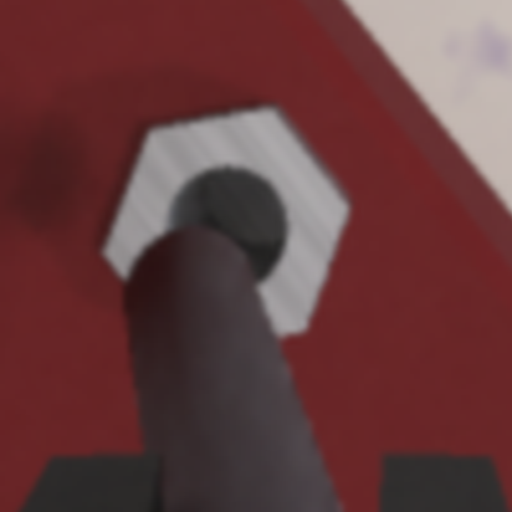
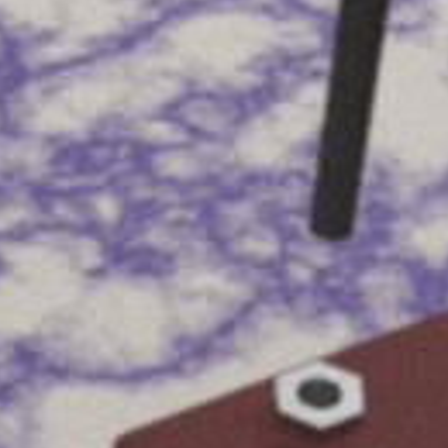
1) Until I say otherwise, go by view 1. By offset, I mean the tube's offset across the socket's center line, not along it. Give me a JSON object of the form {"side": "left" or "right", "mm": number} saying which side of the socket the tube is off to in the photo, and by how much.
{"side": "right", "mm": 2}

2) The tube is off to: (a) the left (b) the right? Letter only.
b

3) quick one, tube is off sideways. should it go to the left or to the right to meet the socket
to the left

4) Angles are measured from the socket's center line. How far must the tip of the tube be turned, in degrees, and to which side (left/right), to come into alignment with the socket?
10 degrees, right

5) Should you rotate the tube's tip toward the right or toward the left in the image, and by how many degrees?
Toward the right, 10°

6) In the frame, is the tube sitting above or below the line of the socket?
Above

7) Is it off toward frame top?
Yes

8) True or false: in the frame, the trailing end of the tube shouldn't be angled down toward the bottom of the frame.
True

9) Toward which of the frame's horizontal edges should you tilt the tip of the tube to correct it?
Toward the bottom edge
